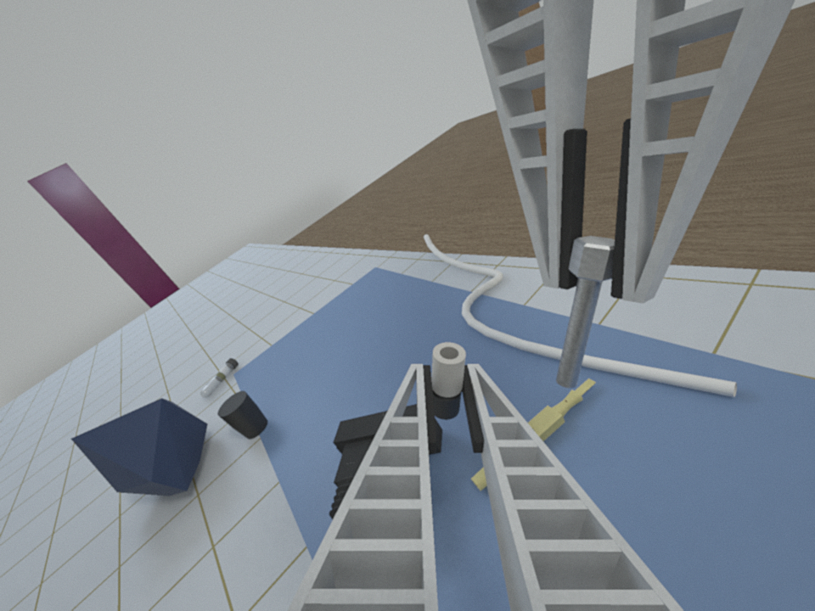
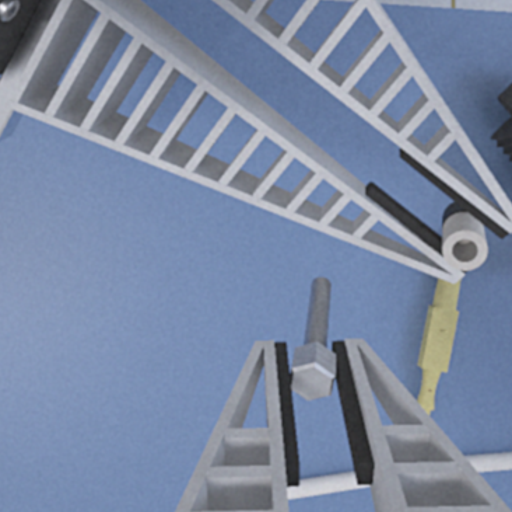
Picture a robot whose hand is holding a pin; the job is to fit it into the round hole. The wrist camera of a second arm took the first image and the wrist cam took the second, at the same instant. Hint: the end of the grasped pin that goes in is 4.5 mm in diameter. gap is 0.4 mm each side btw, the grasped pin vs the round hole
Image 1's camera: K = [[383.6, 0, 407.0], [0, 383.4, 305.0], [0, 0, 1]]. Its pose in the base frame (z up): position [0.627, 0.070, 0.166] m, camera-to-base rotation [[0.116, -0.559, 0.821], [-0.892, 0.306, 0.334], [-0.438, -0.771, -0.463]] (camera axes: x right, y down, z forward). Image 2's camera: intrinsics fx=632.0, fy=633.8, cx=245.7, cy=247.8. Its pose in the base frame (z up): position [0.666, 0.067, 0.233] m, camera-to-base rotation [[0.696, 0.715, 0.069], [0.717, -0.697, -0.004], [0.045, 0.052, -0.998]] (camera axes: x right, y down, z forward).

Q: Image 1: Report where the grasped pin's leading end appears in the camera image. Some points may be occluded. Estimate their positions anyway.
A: (566, 382)

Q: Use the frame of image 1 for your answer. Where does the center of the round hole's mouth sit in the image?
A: (449, 352)

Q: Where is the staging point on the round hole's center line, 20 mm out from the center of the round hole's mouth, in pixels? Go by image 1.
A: (454, 291)

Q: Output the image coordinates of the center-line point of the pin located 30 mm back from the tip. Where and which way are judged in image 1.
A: (596, 254)

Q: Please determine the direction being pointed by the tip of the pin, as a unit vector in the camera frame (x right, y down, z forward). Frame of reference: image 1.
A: [-0.02, 0.91, 0.42]

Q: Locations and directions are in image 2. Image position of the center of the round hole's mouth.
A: (464, 250)

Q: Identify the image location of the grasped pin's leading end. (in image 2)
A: (321, 285)

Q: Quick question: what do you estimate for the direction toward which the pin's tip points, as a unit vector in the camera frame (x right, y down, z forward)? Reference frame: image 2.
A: [0.16, -0.47, 0.87]

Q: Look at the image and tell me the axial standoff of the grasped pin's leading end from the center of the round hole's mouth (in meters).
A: 0.0071 m

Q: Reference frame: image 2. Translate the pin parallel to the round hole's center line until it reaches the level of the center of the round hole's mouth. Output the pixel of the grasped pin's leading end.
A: (326, 272)

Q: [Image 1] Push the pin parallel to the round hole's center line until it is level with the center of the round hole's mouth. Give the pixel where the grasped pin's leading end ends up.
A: (559, 403)

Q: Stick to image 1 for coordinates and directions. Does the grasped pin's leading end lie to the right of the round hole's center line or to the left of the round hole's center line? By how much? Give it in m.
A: right, 0.0288 m

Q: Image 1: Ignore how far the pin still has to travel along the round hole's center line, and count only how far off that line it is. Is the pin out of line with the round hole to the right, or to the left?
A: right

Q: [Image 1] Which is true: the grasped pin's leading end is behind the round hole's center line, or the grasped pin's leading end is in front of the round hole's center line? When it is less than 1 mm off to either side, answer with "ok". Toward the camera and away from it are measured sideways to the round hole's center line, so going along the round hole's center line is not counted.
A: in front

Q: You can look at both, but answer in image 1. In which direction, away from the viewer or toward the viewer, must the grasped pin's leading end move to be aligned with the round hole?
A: away

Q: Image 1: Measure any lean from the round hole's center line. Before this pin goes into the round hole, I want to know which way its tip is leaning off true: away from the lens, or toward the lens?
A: Toward the lens

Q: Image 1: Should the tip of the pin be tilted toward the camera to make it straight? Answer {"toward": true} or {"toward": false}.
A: {"toward": false}

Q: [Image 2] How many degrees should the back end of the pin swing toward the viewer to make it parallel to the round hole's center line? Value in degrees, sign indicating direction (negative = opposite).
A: 6
